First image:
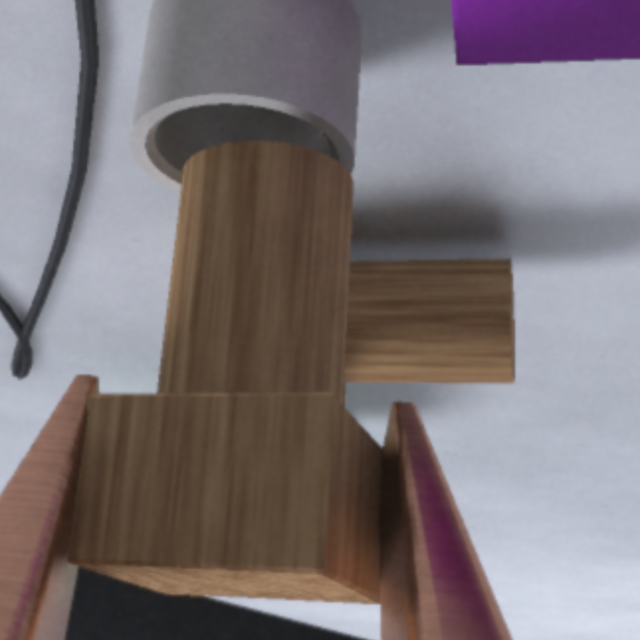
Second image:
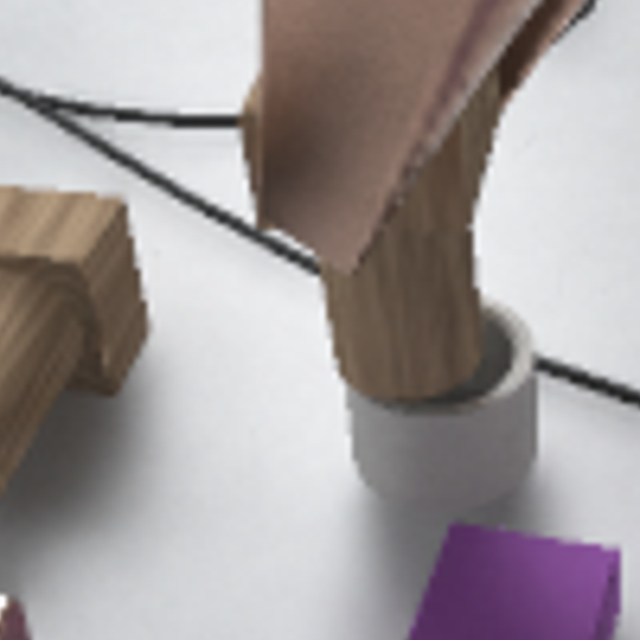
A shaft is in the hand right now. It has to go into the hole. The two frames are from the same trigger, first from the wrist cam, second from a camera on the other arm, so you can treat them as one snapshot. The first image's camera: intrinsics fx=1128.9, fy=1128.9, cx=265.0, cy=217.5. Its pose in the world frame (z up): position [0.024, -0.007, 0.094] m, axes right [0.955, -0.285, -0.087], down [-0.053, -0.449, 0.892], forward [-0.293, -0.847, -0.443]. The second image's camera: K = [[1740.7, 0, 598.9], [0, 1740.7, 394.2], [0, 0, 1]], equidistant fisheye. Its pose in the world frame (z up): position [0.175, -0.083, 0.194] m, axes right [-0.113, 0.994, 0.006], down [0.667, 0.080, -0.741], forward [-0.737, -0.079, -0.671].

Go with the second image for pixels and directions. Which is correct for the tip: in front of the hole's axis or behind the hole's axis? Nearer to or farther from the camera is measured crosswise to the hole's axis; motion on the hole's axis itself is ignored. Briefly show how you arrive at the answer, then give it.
The second image: tip at (409, 350), hole at (437, 350)
The first image: tip at (268, 180), hole at (241, 155)
Let g be the gap along the axis, d the offset away from the second image's camera, and s the offset to the right in the second image
s ≈ -4.3 mm
In the second image it looks 0.3 mm out along the axis: 0.76 g + 0.65 d + 0.01 s = 0.3
In the first image it looks 3.9 mm across the axis (right is positive): -0.82 d - 0.57 s = 3.9
Solving: g = 2.0 mm, d = -1.8 mm
Answer: in front

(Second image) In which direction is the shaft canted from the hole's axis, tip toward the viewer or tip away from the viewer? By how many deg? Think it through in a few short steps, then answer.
If it were straight, the shaft would be seen about 50° from end-on
It's seen about 51° from end-on
Its rear end leans 51 - 50 = 1° away from the viewer, so its tip points toward the viewer
Answer: toward, 1°
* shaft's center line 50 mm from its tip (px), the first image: (235, 568)
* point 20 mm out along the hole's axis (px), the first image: (226, 295)
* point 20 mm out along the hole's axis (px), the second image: (430, 247)
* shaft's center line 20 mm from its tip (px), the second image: (394, 245)
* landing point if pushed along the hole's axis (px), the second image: (410, 360)
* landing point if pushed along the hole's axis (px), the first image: (269, 168)

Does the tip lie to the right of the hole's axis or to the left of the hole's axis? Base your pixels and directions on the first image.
right

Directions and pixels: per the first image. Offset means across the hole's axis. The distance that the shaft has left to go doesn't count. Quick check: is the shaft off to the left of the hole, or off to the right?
It's off to the right.
